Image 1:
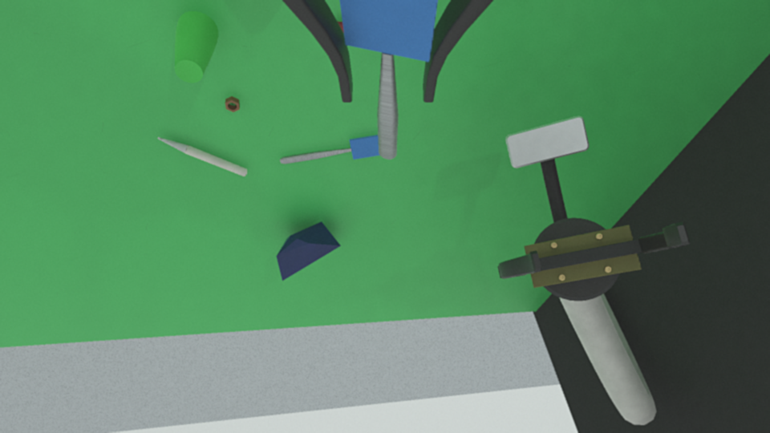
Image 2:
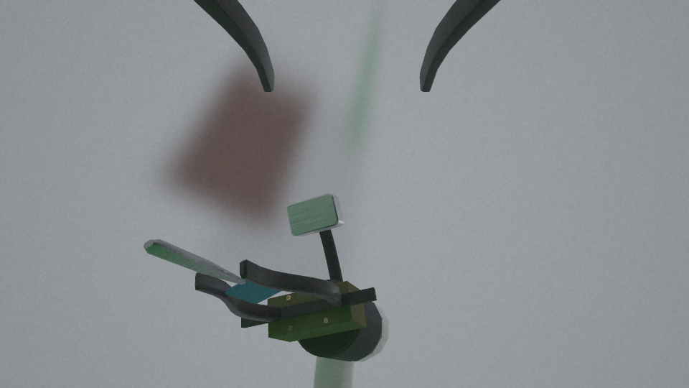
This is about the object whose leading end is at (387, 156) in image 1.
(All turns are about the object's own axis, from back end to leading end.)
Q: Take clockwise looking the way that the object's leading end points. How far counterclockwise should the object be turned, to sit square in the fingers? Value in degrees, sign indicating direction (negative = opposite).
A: 14
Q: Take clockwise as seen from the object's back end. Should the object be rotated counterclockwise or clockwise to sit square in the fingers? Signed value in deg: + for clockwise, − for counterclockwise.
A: -14
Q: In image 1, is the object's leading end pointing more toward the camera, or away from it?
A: Away
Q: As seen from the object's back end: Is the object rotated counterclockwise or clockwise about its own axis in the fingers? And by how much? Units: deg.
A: Clockwise, 14°
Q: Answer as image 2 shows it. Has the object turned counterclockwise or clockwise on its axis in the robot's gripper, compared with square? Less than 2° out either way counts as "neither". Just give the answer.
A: Counterclockwise
